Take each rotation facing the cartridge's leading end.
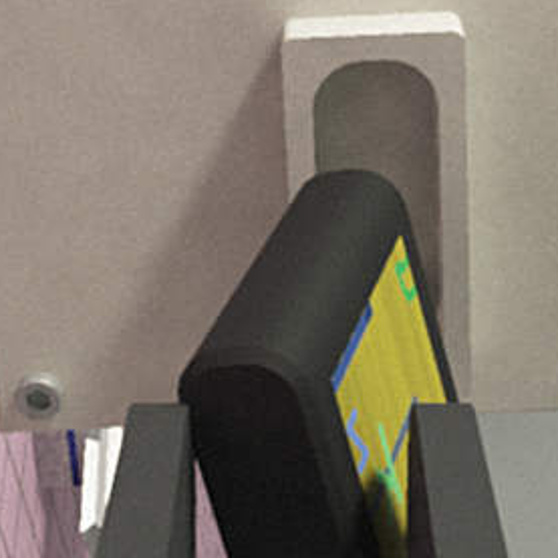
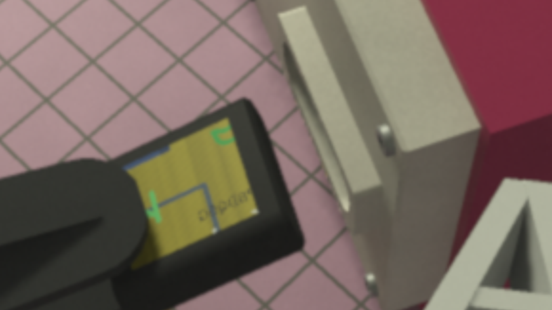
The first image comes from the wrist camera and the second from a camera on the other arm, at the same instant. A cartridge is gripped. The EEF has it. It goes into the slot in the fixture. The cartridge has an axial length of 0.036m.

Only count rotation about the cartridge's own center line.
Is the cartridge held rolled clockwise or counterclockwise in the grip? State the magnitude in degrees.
16° clockwise

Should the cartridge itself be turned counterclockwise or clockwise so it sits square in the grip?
counterclockwise
